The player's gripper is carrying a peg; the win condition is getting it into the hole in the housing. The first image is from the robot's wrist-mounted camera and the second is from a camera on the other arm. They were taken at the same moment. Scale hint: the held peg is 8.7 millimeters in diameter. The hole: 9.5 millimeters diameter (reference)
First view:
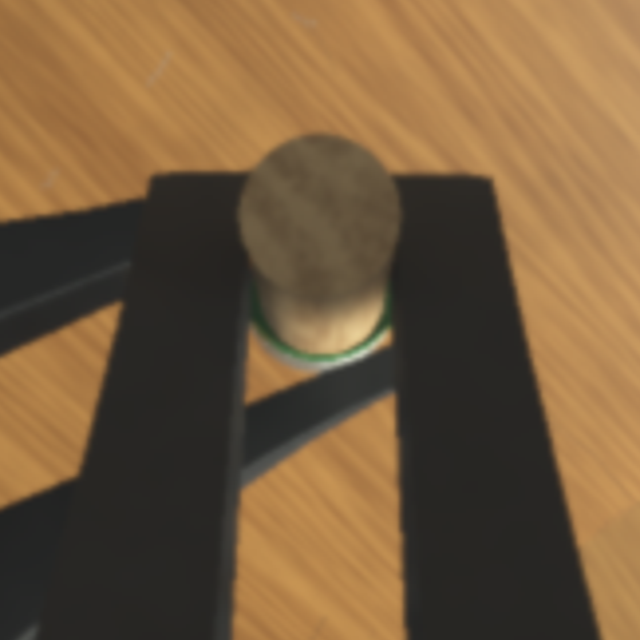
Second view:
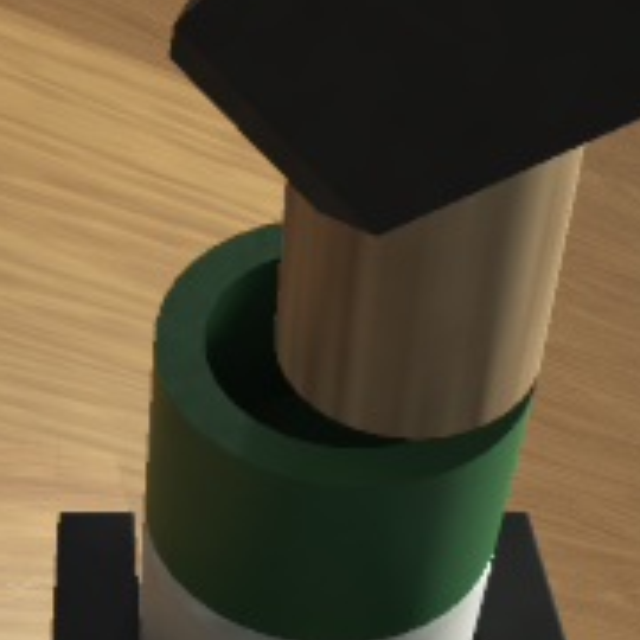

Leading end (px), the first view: (322, 289)
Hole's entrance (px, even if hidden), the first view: (322, 260)
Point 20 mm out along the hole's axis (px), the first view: (328, 226)
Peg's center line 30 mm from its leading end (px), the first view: (320, 222)
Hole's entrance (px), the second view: (345, 345)
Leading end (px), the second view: (407, 341)
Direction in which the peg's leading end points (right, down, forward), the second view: [0.04, 0.59, 0.81]
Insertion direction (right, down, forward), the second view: [0.00, 0.59, 0.81]
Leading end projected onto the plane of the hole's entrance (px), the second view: (403, 363)
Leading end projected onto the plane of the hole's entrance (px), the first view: (321, 290)
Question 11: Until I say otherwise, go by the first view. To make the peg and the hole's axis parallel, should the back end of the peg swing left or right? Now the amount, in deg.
Right, 1.1°
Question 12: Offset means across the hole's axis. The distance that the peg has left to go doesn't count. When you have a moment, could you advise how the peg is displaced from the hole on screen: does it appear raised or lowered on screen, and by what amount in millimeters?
Lowered, 2 mm
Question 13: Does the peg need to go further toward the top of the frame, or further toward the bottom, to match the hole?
Further toward the top
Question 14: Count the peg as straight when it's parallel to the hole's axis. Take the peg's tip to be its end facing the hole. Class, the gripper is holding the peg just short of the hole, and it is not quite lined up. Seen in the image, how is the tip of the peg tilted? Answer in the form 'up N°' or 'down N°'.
down 1.9°
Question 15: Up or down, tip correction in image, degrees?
Up 1.9°
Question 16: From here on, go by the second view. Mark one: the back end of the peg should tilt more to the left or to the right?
right
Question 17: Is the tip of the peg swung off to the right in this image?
Yes.
